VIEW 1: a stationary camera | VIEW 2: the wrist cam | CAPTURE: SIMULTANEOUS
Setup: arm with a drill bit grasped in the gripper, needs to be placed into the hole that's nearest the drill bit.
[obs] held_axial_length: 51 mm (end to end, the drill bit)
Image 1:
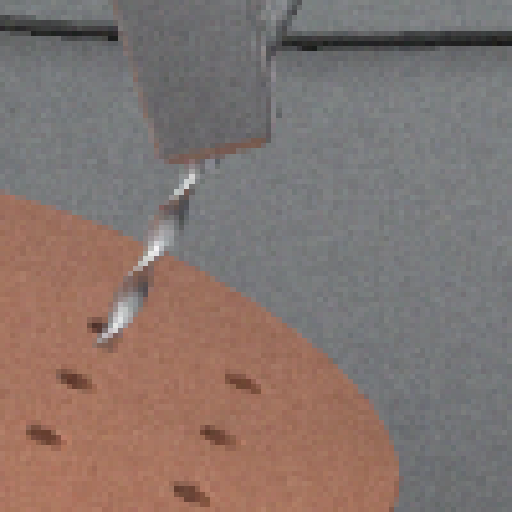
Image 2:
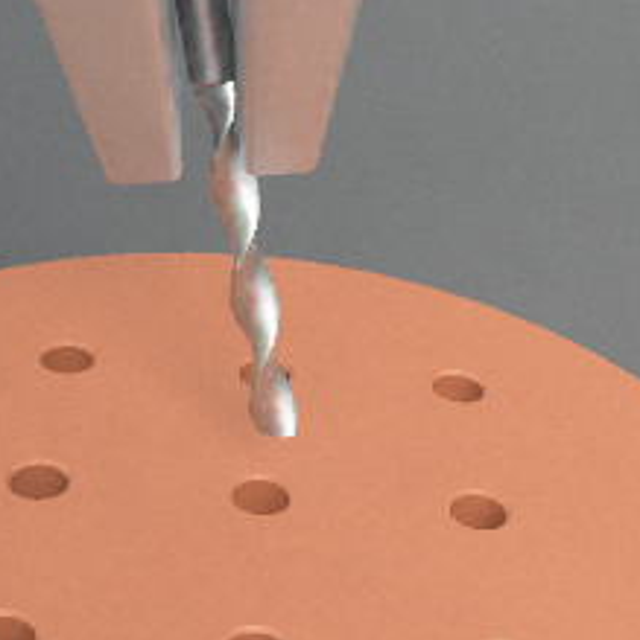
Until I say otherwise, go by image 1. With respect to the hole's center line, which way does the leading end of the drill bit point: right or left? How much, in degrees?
7° left
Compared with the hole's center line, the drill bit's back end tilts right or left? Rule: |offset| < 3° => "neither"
Right
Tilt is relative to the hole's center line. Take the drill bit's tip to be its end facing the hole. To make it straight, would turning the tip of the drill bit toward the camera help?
No
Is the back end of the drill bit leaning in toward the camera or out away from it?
away
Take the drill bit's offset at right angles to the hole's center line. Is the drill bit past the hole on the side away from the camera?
No
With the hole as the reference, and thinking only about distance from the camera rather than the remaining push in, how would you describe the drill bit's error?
Closer to the camera than the target
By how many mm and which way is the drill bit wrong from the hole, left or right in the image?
1.3 mm right
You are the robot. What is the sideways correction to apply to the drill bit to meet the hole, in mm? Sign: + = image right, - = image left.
-1.3 mm
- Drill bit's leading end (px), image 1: [103, 348]
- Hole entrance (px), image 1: [78, 380]
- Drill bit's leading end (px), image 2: [275, 430]
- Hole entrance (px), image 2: [261, 493]
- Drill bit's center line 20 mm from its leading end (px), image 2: [233, 187]
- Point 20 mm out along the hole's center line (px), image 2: [284, 267]
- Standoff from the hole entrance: 5.0 mm
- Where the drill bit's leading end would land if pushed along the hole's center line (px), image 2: [270, 483]
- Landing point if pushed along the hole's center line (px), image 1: [88, 386]
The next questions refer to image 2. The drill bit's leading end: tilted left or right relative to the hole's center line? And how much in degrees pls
14° right
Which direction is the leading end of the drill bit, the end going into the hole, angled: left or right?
right
